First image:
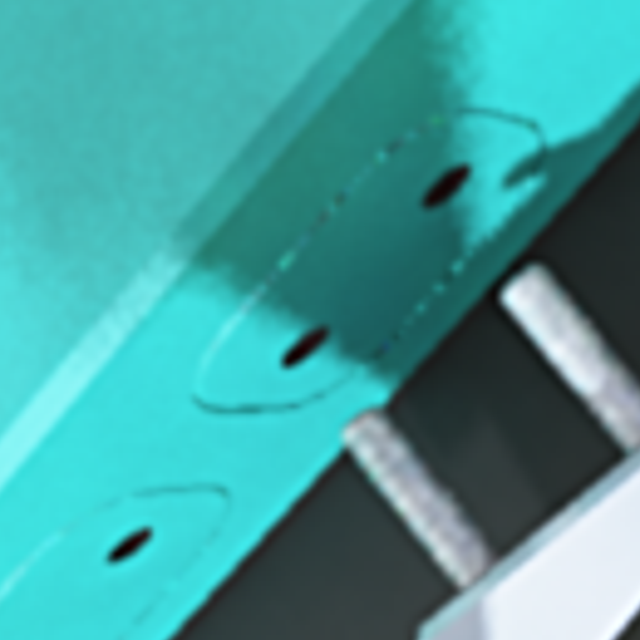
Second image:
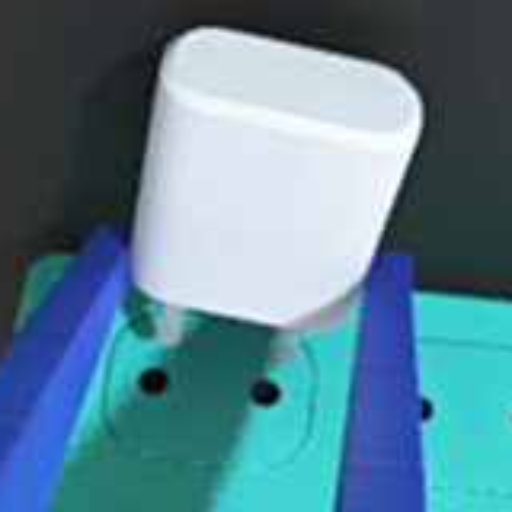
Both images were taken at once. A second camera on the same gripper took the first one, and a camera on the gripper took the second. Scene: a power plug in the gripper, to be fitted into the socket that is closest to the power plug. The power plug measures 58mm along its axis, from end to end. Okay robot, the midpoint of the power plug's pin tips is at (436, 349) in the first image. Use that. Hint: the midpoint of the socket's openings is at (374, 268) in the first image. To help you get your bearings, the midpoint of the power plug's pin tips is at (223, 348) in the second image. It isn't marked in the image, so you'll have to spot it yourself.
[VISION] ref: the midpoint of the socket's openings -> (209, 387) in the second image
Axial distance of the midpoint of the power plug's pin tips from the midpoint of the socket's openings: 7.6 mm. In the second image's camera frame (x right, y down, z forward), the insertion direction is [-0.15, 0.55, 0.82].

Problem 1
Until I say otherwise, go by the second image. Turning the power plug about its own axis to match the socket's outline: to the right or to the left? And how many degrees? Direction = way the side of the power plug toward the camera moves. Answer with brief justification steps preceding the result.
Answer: Across its tip, its midline runs from (154, 334) to (292, 362)
Matched to the socket, that would run from (154, 336) to (292, 360)
So it's rolled about 2° to the left
Answer: 2 degrees right

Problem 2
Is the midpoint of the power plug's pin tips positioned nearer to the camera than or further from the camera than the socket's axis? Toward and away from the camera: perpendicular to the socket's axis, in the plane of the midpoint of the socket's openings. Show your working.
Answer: The second image: tip at (223, 348), socket at (209, 387)
The first image: tip at (436, 349), socket at (374, 268)
Let g be the gap along the axis, d the offset away from the second image's camera, and s the offset to the right in the second image
s ≈ 2.0 mm
In the second image it looks 6.4 mm out along the axis: 0.45 g + 0.89 d - 0.01 s = 6.4
In the first image it looks 8.5 mm out along the axis: 0.93 g + 0.35 d + 0.15 s = 8.5
Solving: g = 7.5 mm, d = 3.4 mm
Answer: Further

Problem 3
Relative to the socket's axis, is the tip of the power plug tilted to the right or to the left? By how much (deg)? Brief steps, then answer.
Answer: Tip at (223, 348)
50 mm back along its center line: (282, 126)
If it were straight, that would be at (236, 162)
The difference has a component of 44.8 px to the right
At about 7.57 px/mm, that's 44.8 / 7.57 = 5.9 mm
Its back end leans asin(5.9 / 50) = 7° that way, so its tip points to the left
Answer: 7 degrees left

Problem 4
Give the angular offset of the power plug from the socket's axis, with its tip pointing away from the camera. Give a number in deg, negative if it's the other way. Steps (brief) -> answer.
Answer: If it were straight, the power plug would be seen about 29° from end-on
It's seen about 38° from end-on
Its back end leans 38 - 29 = 9° further from the camera, so its tip points nearer to the camera
Answer: -9
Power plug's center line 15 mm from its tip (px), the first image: (548, 488)
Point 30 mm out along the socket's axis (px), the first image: (610, 533)
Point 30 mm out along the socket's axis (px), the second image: (213, 294)
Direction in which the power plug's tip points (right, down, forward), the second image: [-0.26, 0.65, 0.71]
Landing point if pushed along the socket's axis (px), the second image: (222, 370)
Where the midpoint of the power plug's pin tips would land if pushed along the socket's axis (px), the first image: (381, 285)

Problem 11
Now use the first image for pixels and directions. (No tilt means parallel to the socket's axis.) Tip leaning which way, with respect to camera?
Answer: Toward the camera.

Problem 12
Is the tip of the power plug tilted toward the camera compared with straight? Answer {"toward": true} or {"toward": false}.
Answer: {"toward": true}
